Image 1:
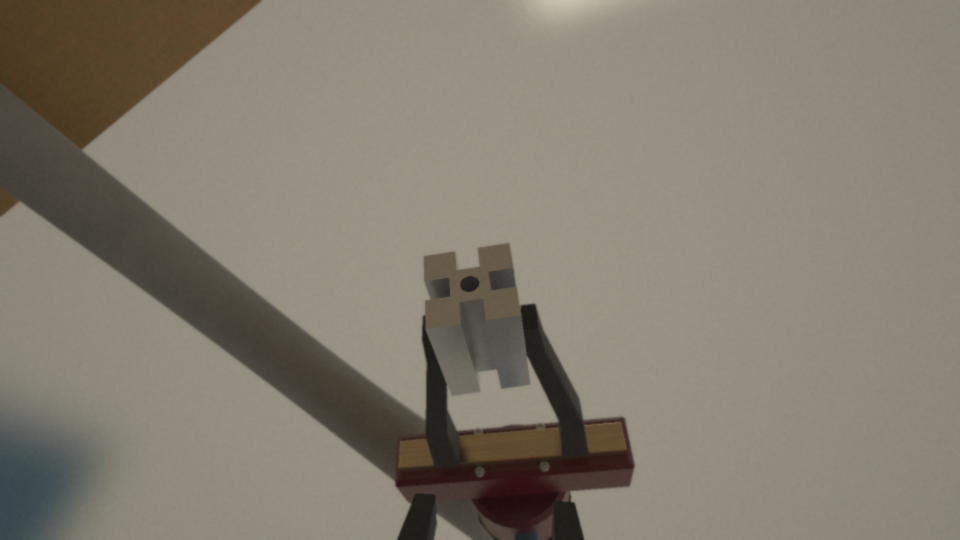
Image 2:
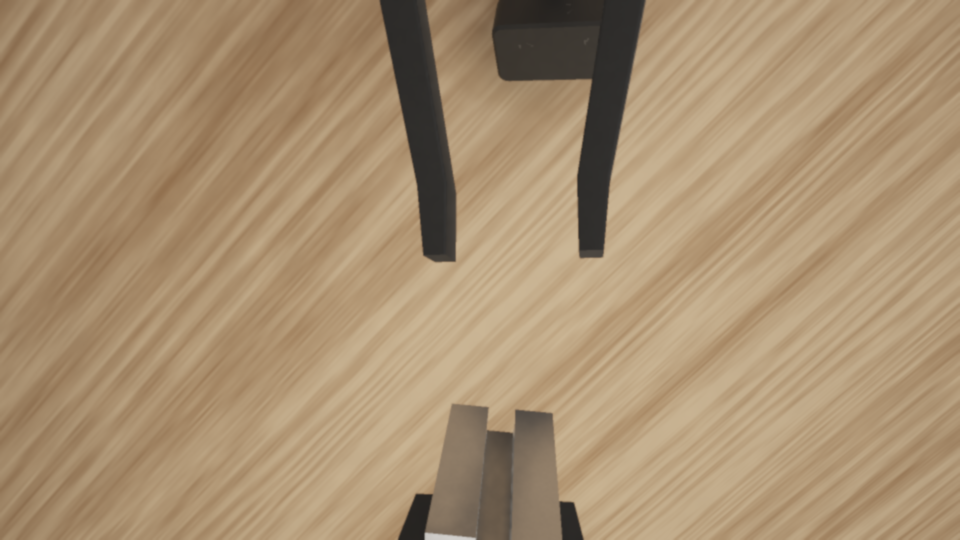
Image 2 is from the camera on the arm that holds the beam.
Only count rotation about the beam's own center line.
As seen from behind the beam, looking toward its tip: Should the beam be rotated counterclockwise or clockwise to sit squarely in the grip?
Counterclockwise
